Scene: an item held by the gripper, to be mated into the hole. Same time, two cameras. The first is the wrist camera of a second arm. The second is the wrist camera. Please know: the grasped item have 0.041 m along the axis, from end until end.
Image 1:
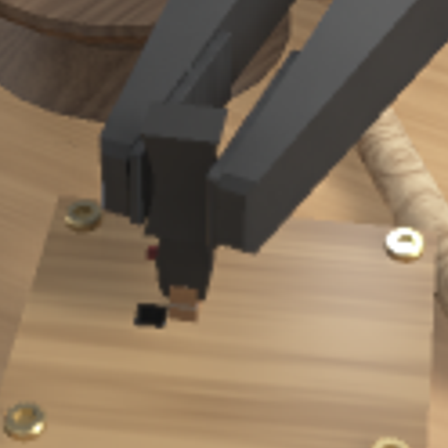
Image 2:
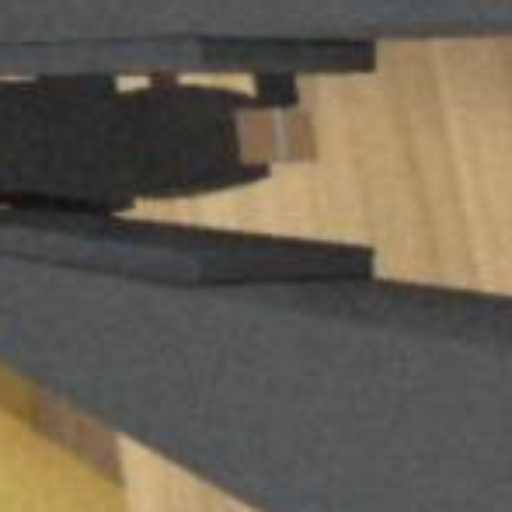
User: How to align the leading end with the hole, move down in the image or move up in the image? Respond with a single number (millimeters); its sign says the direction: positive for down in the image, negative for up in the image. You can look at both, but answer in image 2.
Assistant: -5.0
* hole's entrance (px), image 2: (274, 83)
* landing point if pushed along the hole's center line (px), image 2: (297, 141)
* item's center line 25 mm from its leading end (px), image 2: (40, 143)
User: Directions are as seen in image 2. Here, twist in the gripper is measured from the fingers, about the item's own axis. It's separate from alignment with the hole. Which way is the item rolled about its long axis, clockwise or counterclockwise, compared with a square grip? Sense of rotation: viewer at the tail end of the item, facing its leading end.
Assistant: counterclockwise
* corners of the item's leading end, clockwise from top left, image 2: (273, 121), (310, 108), (320, 162), (282, 173)
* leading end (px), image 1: (185, 311)
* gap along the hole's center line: 0.2 mm
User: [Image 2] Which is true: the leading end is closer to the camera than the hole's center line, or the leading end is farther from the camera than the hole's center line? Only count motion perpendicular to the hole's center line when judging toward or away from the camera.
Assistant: closer
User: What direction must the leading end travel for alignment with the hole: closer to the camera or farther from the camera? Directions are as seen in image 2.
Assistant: farther
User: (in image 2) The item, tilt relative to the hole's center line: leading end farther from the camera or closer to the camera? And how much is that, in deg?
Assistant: 0 degrees
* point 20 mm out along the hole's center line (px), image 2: (74, 81)
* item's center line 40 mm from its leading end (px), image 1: (184, 125)
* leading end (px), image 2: (296, 141)
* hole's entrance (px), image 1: (151, 315)
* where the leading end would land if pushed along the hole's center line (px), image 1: (185, 312)
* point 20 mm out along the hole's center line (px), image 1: (149, 226)
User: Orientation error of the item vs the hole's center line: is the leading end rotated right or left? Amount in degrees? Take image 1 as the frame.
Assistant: 0 degrees
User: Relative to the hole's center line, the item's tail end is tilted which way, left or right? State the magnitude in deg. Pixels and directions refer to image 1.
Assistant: 0 degrees
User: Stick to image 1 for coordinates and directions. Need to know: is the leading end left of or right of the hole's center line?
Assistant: right
